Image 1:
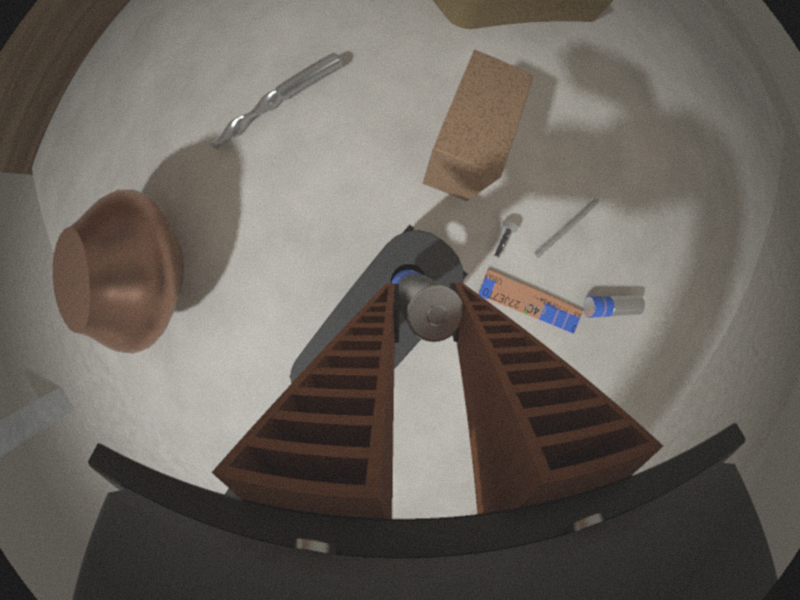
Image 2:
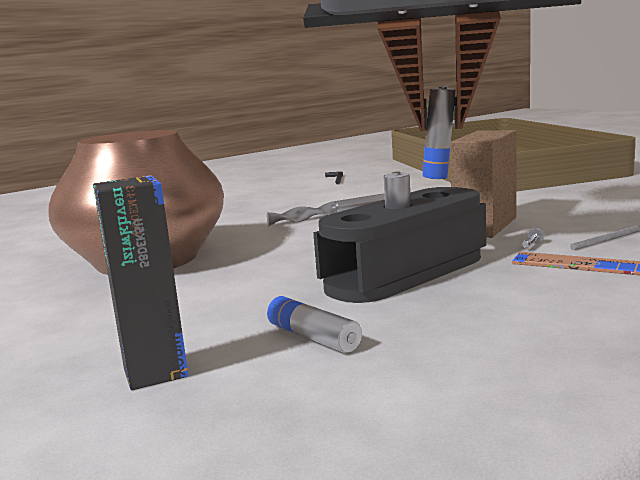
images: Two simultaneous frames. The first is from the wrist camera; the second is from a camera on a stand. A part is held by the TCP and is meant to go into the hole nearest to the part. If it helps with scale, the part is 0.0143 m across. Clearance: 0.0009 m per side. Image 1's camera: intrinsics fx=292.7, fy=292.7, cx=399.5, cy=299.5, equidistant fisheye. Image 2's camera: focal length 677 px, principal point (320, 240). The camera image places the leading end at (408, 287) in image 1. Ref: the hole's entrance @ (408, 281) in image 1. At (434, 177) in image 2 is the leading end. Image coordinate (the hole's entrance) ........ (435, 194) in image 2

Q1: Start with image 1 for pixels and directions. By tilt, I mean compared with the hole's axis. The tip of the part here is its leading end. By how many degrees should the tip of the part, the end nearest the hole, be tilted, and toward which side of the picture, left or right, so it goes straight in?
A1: 6.8° to the right
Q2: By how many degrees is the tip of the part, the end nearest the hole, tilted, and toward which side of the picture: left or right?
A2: 6.8° to the left
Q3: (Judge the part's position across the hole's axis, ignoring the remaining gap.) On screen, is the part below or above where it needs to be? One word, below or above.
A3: below
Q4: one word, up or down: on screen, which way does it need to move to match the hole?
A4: up
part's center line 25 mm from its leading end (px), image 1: (418, 297)
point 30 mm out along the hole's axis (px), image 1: (410, 291)
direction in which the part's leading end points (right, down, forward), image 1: [-0.11, -0.18, 0.98]
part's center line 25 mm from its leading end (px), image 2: (438, 133)
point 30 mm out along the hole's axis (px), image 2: (434, 143)
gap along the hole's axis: 10.8 mm
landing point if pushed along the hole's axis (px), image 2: (435, 195)
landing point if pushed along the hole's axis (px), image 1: (407, 284)
